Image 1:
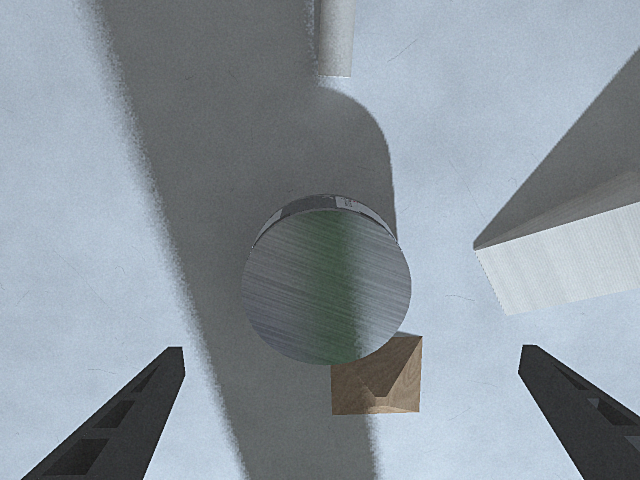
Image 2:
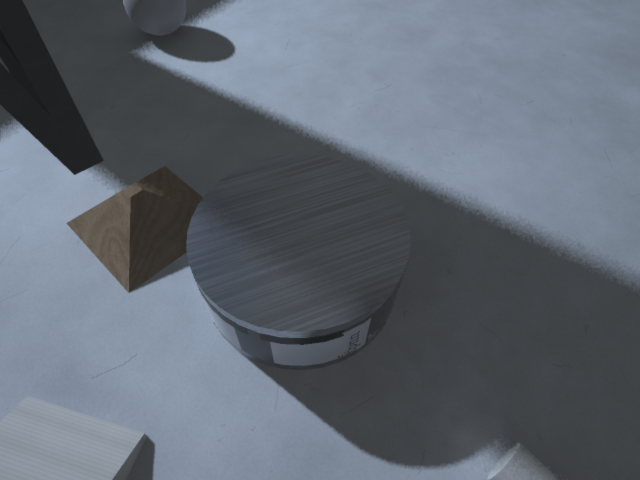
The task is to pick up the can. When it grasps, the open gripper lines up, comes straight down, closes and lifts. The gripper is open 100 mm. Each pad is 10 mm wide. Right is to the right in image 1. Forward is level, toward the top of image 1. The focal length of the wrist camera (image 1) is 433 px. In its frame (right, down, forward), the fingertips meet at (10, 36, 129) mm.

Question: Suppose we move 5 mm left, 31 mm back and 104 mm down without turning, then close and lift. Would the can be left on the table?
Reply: No

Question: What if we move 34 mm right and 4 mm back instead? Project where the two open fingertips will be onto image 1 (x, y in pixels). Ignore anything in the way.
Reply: (299, 370) and (631, 369)

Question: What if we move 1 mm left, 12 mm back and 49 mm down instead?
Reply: (219, 316) and (461, 315)

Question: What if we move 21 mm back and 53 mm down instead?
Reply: (225, 330) and (457, 329)

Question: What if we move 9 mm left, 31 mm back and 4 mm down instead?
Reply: (169, 433) and (472, 431)

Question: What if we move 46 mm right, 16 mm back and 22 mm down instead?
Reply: (336, 363) and (616, 361)

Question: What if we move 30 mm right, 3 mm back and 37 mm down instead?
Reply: (292, 310) and (553, 308)

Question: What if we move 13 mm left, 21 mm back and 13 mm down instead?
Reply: (164, 391) and (456, 389)

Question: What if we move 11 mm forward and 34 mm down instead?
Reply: (208, 278) and (483, 277)
